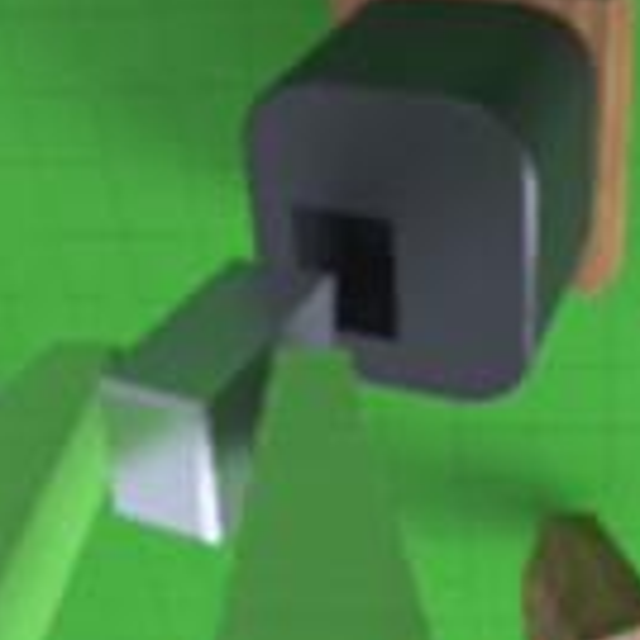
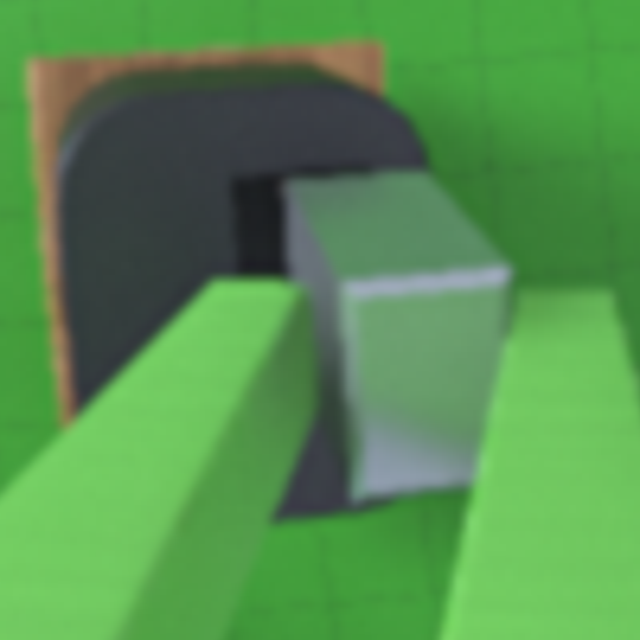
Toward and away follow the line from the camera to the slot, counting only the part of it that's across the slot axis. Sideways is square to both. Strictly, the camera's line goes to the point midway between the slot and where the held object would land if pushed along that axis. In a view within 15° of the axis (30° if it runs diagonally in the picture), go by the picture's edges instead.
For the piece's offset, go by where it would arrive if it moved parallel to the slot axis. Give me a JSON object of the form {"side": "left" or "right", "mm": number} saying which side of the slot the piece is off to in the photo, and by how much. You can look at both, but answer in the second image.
{"side": "right", "mm": 2.8}

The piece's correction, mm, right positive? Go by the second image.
-2.8 mm

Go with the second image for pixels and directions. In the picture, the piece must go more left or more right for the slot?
More left

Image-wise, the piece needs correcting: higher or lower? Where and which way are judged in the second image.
Lower

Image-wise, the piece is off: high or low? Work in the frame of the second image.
High

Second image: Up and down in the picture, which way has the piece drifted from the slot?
Up

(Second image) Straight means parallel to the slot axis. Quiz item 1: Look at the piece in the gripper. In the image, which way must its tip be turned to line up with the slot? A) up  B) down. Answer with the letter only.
B

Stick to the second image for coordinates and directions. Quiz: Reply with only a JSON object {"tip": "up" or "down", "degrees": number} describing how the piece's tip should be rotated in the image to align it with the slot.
{"tip": "down", "degrees": 6}
